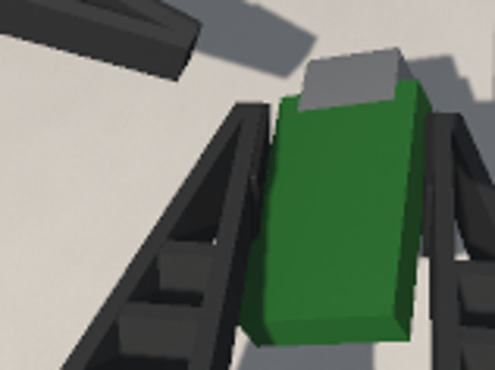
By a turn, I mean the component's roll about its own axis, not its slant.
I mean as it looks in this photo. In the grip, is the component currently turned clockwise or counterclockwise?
counterclockwise
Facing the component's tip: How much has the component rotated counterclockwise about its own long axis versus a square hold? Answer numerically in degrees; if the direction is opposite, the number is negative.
-21
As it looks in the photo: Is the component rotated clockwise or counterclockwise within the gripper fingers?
counterclockwise
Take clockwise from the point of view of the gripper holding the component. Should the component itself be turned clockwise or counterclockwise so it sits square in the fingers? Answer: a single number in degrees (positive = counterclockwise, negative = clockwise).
-21
